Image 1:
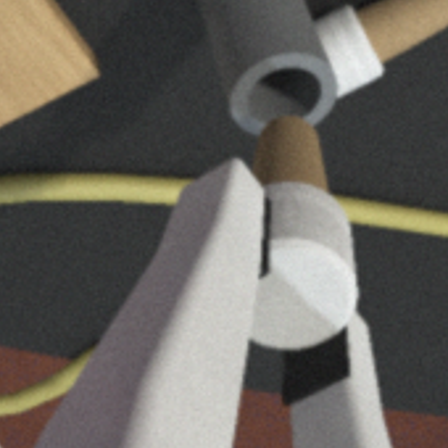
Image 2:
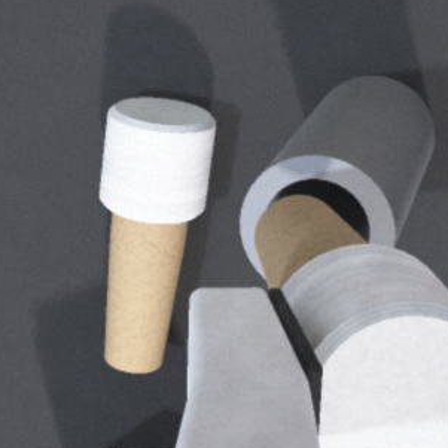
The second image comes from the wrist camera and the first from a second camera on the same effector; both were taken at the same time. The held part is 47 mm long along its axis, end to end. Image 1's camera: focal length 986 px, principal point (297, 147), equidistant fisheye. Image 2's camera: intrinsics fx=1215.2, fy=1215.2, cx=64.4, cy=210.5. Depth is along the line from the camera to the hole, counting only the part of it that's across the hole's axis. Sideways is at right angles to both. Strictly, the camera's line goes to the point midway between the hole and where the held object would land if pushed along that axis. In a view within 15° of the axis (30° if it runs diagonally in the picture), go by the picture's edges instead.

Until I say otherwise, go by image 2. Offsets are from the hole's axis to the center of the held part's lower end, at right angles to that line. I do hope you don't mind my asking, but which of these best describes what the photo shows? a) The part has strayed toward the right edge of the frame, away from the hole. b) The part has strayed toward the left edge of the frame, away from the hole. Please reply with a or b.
b

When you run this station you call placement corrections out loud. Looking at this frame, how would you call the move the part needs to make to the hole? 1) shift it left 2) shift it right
2

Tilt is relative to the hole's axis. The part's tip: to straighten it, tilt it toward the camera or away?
Toward, by 12°.

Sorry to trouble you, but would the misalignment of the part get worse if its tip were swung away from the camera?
Yes

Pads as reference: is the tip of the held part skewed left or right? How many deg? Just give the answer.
0°

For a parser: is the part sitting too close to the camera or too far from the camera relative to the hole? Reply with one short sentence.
It is too close to the camera.

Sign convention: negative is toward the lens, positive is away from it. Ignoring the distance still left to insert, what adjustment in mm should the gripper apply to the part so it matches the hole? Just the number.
1.9

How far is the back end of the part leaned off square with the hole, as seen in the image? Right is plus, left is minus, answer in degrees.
19°

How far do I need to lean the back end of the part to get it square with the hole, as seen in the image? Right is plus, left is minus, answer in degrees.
-19°
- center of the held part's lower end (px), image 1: (288, 143)
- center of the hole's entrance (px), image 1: (284, 96)
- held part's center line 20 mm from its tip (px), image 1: (288, 200)
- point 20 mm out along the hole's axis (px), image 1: (313, 175)
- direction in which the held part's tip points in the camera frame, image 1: [-0.01, -0.45, 0.89]
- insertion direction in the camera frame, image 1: [-0.24, -0.68, 0.69]
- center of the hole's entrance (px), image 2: (315, 229)
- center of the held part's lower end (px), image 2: (297, 236)
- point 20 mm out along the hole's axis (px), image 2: (283, 284)
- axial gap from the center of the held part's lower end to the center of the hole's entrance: 9.9 mm
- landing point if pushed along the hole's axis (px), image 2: (312, 211)
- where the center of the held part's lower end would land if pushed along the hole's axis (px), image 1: (275, 105)
